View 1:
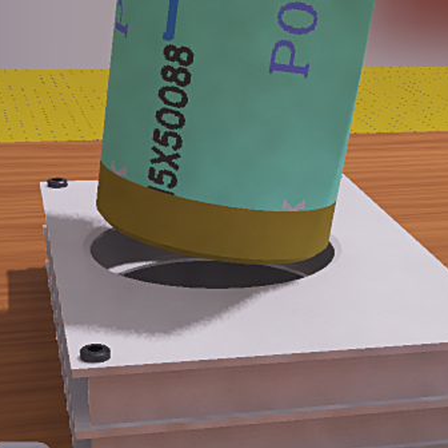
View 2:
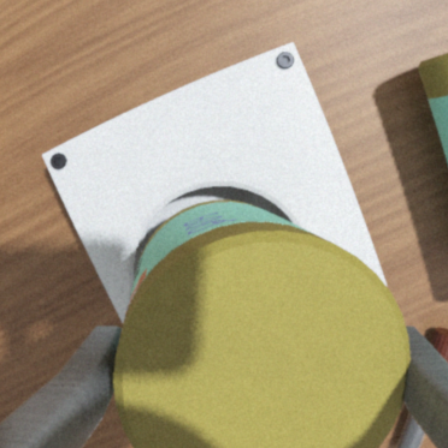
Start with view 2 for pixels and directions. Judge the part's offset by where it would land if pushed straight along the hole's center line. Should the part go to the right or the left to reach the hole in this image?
The left
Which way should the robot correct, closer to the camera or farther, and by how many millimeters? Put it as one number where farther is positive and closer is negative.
-2 mm
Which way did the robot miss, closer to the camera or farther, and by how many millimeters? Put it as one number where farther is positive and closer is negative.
+2 mm
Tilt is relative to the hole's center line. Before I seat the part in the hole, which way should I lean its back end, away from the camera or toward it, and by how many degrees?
Away from the camera, by 4 degrees.
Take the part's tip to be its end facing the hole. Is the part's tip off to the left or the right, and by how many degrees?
The left, 7°
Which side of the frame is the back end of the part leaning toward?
Right
